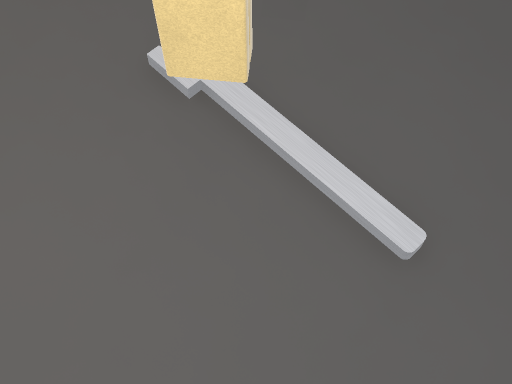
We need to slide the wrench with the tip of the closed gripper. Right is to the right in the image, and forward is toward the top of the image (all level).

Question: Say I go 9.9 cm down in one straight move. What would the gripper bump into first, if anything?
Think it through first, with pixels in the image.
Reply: Path of the gripper's tip: (210, 62) to (225, 211)
Height above the table: 12.9 cm to 3.0 cm
Nothing is in the way.
Answer: Nothing
